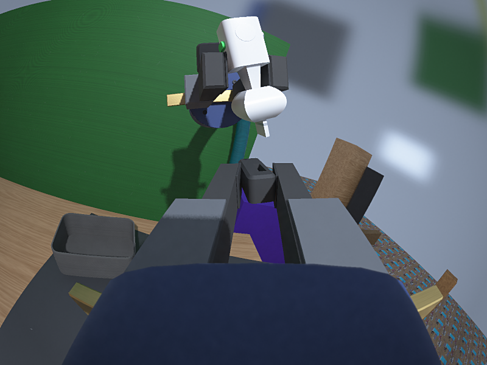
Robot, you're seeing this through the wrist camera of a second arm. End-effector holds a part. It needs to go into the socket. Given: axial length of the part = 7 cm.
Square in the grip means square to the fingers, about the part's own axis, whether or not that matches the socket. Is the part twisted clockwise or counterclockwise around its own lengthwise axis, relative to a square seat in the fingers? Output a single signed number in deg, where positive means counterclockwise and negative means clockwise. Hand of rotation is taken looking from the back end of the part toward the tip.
0

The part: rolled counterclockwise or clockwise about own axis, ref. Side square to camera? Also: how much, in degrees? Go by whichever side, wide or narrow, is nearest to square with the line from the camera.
Counterclockwise, 19°

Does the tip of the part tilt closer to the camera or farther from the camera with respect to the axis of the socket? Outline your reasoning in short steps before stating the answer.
If it were straight, the part would be seen about 84° from end-on
It's seen about 77° from end-on
Its back end leans 84 - 77 = 7° closer to the camera, so its tip points farther from the camera
So: Farther

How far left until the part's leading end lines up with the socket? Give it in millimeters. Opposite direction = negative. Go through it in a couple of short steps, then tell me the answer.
Tip at [263, 135], socket at [259, 167]
Gap along the axis ≈ 19.2 mm
Pushed straight in, it lands at [263, 165]
Its miss has a component of 4.5 px right
Scale that way ≈ 1.6 px/mm
Offset = 4.5 / 1.6 = 2.8 mm
So: 2.8

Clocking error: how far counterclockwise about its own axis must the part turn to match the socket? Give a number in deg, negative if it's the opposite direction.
-6

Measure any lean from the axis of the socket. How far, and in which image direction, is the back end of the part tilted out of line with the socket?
10° to the left
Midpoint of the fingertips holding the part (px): [248, 69]
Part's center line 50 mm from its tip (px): [244, 54]
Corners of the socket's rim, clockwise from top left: [253, 164], [259, 163], [266, 170], [259, 171]
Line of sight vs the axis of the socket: 74°
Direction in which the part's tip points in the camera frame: [0.23, 0.87, 0.44]
